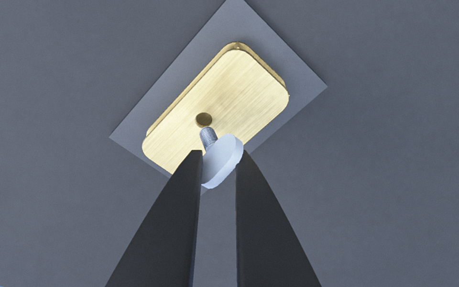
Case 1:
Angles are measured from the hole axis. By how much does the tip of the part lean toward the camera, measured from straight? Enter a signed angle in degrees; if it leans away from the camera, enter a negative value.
-3°
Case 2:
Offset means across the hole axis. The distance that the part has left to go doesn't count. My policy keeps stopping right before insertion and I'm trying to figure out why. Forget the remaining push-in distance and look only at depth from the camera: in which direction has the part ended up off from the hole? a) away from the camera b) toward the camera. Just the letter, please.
a
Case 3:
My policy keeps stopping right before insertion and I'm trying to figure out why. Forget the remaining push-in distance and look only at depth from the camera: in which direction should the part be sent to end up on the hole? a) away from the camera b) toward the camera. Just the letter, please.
b
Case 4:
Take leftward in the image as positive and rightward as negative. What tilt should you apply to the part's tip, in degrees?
-15°
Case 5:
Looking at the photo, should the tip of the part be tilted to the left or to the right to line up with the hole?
To the right.
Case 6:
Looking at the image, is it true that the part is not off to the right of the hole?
No
